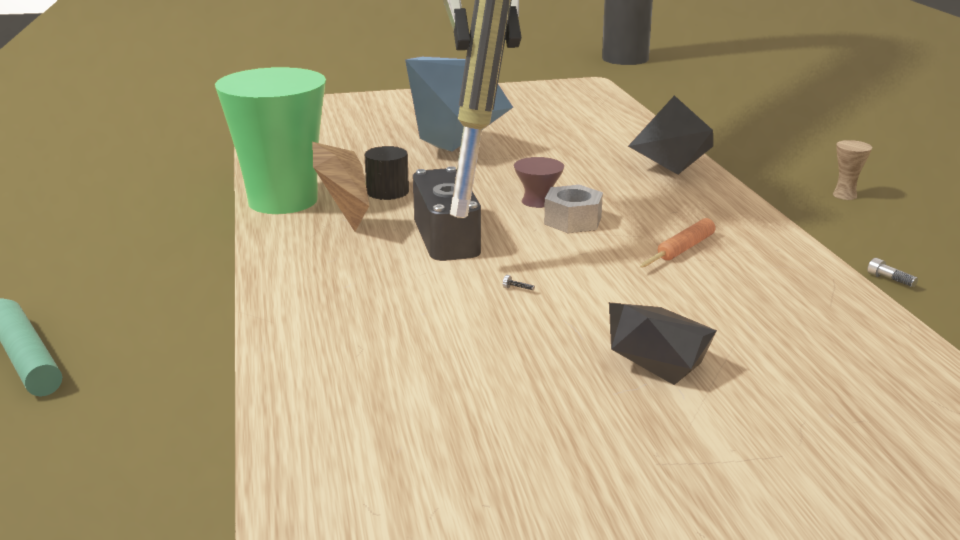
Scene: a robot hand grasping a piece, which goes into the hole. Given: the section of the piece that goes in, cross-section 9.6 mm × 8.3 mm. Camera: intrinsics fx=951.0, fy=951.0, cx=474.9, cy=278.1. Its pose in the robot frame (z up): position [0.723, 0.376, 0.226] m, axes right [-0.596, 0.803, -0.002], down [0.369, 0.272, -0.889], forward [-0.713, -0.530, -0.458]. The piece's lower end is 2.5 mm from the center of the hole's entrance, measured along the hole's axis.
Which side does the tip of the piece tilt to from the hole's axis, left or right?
left
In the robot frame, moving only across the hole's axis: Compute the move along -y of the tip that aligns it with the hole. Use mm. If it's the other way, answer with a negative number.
+32
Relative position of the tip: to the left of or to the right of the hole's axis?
right
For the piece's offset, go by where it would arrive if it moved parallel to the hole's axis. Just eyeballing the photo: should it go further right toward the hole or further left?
It should go further left.
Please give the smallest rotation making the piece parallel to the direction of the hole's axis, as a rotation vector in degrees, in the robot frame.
[1, 14, 0]
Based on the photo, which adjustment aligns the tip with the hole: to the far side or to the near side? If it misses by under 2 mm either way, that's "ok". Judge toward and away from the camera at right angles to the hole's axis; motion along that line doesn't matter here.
far side
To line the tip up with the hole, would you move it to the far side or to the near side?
far side
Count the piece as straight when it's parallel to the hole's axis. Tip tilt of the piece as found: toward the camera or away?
As found, the tip is tilted 10° toward the camera.
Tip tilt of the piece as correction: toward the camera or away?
As correction, the tip should be tilted 10° away from the camera.
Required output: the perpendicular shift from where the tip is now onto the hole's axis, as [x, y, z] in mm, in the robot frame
[-31.7, -31.9, 0.0]
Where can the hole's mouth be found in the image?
(448, 188)
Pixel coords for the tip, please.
(458, 215)
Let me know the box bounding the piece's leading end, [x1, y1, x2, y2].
[451, 213, 466, 217]
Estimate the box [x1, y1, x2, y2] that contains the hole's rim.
[439, 185, 456, 192]
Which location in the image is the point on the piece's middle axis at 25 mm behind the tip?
(466, 169)
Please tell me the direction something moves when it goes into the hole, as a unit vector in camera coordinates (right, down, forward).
[0.00, 0.89, 0.46]
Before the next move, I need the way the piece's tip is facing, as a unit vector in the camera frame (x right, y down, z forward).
[-0.16, 0.94, 0.29]
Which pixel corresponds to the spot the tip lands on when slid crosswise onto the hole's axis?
(448, 184)
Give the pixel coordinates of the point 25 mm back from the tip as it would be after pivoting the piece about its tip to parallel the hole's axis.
(458, 171)
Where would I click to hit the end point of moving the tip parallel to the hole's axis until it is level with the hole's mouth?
(458, 220)
